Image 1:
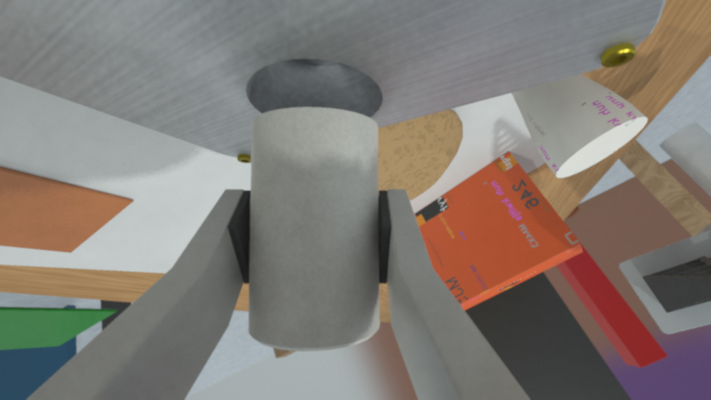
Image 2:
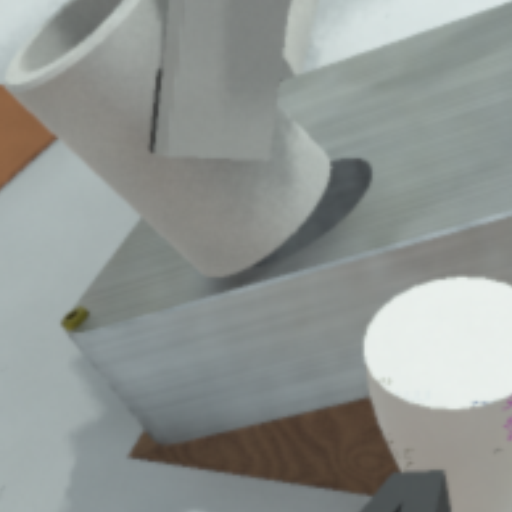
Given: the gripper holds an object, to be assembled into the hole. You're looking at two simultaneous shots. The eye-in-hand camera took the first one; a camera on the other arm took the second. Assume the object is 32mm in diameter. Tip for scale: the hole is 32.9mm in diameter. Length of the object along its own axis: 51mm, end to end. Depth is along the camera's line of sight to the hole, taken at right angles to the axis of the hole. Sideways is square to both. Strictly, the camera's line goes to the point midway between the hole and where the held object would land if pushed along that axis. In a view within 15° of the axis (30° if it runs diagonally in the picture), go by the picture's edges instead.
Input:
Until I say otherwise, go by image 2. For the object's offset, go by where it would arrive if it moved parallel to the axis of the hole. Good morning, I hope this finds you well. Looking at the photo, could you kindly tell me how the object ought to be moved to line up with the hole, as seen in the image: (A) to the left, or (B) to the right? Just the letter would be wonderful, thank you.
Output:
B
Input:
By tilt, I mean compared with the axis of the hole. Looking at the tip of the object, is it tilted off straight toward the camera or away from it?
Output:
Away
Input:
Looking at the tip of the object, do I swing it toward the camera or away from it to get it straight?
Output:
Toward
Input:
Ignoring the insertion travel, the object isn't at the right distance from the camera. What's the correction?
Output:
Move it farther from the camera.
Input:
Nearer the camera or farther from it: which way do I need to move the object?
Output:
Farther from it.
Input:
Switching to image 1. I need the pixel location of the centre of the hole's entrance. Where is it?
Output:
(315, 100)
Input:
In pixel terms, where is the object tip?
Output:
(316, 127)
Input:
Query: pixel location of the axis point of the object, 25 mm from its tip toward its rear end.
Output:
(315, 224)
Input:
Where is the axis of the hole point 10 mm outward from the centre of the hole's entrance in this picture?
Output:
(314, 138)
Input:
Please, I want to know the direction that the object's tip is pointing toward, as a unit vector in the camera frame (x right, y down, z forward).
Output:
[0.00, -1.00, 0.07]
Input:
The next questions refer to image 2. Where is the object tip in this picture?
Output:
(263, 211)
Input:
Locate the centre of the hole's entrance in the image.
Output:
(298, 210)
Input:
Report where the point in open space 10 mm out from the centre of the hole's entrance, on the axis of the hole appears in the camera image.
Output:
(271, 171)
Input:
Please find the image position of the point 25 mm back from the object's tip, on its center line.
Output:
(175, 123)
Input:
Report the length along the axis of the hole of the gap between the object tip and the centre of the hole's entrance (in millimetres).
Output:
5
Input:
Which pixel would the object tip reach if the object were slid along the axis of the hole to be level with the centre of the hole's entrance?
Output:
(275, 229)
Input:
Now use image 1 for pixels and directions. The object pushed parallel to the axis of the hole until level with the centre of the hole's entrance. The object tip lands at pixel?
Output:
(316, 111)
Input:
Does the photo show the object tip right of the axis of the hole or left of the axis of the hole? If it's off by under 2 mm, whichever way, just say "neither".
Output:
neither
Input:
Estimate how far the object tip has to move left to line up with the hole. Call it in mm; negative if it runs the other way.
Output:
0
